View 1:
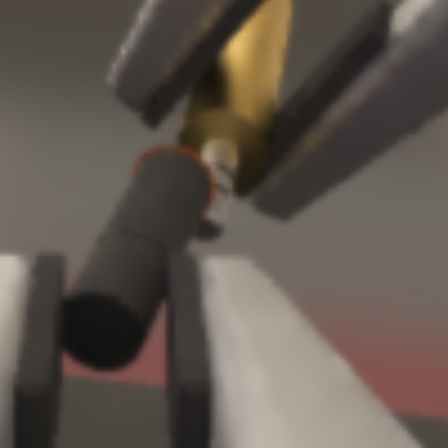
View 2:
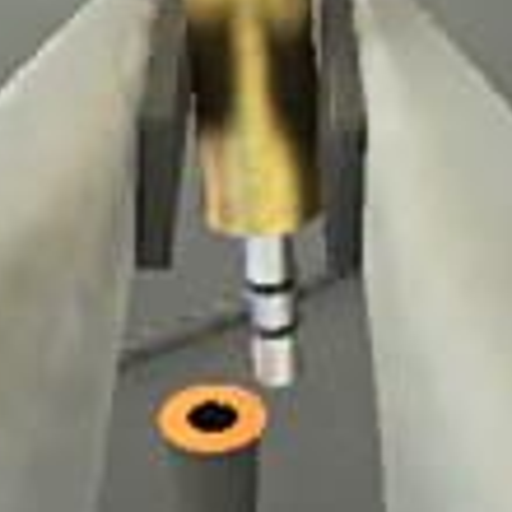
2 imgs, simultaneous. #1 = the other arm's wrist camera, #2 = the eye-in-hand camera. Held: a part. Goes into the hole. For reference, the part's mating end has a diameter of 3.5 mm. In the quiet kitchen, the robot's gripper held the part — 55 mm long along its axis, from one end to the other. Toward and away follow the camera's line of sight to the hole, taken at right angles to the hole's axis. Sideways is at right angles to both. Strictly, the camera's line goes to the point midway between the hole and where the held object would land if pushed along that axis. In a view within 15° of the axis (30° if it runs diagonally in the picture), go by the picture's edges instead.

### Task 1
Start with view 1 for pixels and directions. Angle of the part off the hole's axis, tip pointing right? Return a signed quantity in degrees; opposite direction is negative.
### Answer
6
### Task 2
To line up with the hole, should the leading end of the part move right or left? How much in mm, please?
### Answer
Left, 4.1 mm
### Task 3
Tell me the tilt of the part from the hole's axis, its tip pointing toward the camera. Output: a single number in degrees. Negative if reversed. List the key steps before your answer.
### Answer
Tip at (203, 228)
30 mm back along its center line: (238, 77)
If it were straight, that would be at (260, 97)
The difference has a component of 8.5 px toward the camera
At about 8.4 px/mm, that's 8.5 / 8.4 = 1.0 mm
Its tail end leans asin(1.0 / 30) = 2° that way, so its tip points away from the camera
So: -2
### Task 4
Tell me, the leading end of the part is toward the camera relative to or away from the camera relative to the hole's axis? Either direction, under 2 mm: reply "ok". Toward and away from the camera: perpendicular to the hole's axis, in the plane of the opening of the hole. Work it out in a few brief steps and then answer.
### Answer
View 1: tip at (203, 228), hole at (173, 184)
View 2: tip at (280, 377), hole at (213, 417)
Let g be the gap along the axis, d the offset away from view 1's camera, and s the offset to the right in view 1
s ≈ 4.1 mm
In view 1 it looks -2.3 mm out along the axis: 0.49 g - 0.87 d + 0.03 s = -2.3
In view 2 it looks 2.6 mm out along the axis: 0.82 g + 0.55 d - 0.16 s = 2.6
Solving: g = 1.5 mm, d = 3.6 mm
So: Away
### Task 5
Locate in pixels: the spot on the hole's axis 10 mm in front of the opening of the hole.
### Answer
(197, 136)
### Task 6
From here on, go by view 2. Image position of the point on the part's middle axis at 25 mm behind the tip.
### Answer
(253, 62)
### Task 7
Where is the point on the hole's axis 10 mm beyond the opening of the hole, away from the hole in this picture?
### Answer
(216, 291)
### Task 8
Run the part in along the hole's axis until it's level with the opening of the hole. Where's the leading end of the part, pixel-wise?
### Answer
(279, 396)
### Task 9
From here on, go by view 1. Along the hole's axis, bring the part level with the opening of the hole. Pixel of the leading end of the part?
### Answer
(199, 237)
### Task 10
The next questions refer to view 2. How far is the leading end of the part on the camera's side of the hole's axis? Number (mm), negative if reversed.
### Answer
-2.5
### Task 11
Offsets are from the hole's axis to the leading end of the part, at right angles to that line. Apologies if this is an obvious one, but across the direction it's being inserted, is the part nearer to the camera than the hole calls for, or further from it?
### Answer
further
